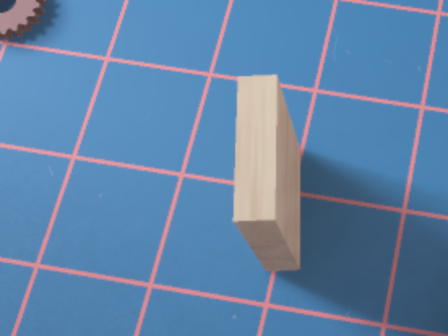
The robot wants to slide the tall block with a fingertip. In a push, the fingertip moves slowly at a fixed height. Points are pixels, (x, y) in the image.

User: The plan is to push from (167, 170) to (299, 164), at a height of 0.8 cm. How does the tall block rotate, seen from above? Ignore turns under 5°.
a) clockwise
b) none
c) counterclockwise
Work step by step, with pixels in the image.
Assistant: In the image, it goes mostly right.
The center of mass is at (271, 180). Projected to the push's height, it's at (281, 203).
The push's line passes above the center of mass.
Pushing right, above the center of mass, turns it clockwise.
Answer: a
